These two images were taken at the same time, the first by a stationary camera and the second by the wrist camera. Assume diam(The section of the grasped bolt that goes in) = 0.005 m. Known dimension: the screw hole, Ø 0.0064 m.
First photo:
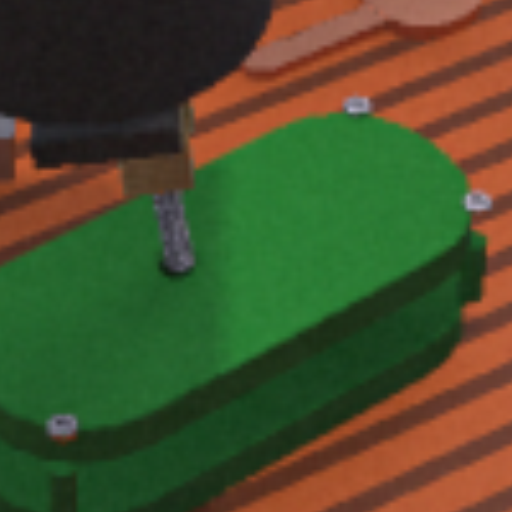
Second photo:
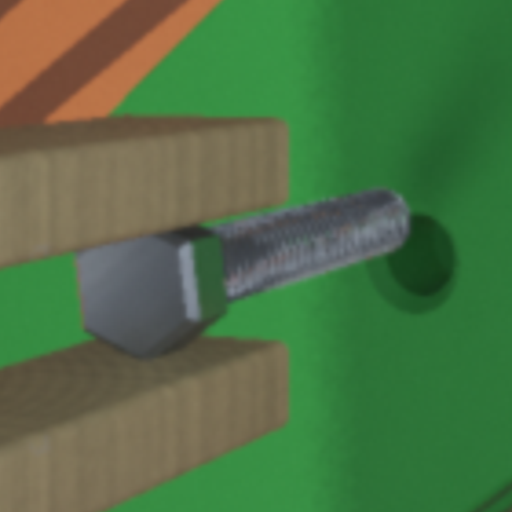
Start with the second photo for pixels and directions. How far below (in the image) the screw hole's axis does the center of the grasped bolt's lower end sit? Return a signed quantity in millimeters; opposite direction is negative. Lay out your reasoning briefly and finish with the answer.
Tip at (382, 219), screw hole at (411, 257)
Gap along the axis ≈ 2.8 mm
Pushed straight in, it lands at (403, 214)
Its miss has a component of 43.6 px up in the image
Scale that way ≈ 13.2 px/mm
Offset = 43.6 / 13.2 = 3.3 mm
Answer: -3.3
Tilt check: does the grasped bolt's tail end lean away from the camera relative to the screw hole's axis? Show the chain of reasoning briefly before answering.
If it were straight, the grasped bolt would be seen about 36° from end-on
It's seen about 26° from end-on
Its tail end leans 36 - 26 = 10° towards the camera, so its tip points away from the camera
Answer: No
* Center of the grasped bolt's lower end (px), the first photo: (180, 262)
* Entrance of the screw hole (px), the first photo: (176, 261)
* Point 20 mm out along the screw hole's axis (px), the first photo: (179, 174)
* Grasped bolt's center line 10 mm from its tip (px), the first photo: (172, 221)
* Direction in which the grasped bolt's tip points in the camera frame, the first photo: [0.13, 0.82, 0.56]
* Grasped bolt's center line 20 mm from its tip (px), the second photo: (251, 255)
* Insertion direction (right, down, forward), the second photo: [0.49, -0.05, 0.87]
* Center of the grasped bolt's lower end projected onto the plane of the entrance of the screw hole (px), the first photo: (180, 274)
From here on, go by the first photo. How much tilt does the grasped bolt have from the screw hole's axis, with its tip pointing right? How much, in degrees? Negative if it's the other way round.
10
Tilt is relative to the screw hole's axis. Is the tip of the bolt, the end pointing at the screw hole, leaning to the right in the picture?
Yes
